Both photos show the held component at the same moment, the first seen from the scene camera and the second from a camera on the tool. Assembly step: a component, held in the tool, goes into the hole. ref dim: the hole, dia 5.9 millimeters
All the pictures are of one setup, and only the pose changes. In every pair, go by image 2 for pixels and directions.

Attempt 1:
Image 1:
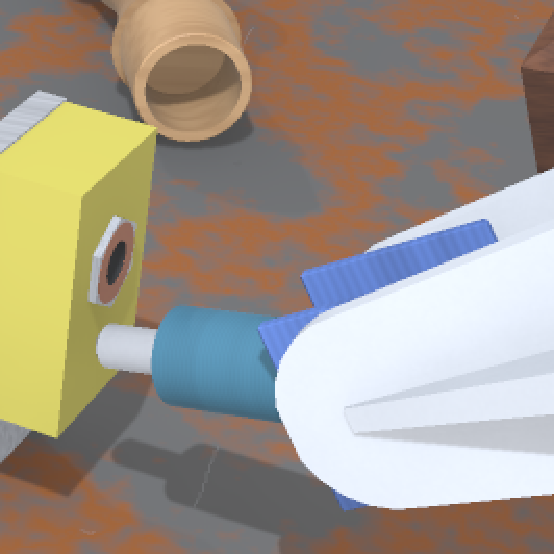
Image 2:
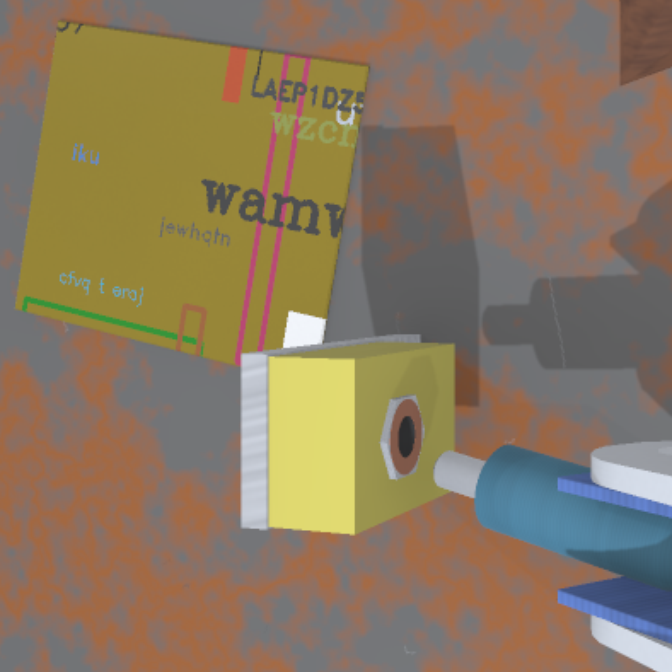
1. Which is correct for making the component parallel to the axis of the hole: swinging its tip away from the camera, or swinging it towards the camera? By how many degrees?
14 degrees towards

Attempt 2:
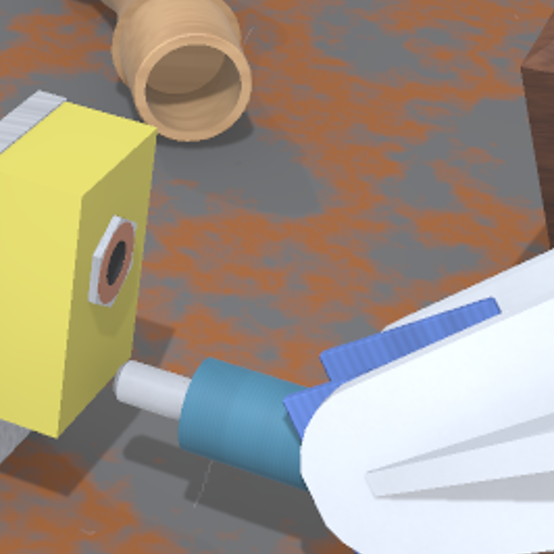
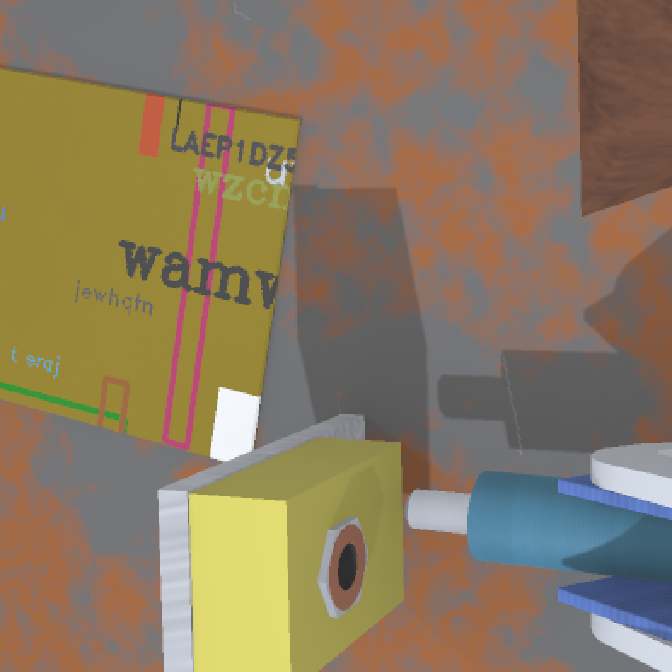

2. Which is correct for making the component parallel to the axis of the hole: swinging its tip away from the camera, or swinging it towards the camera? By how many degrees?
1 degree towards

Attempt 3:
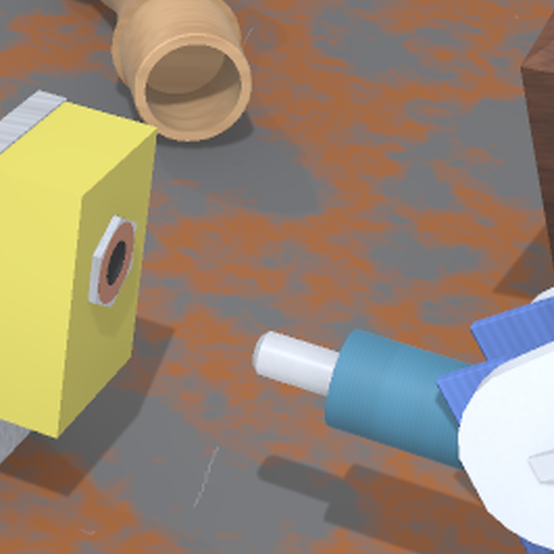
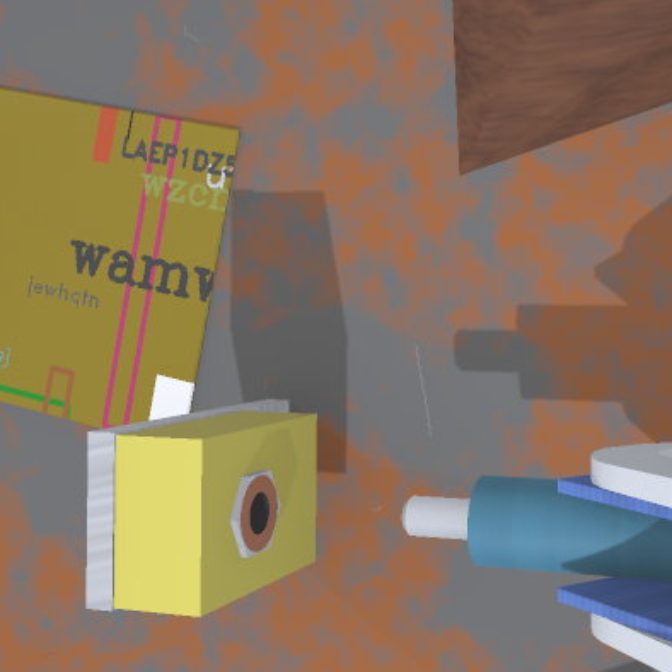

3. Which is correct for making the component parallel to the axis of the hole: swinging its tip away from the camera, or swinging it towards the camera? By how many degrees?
0 degrees
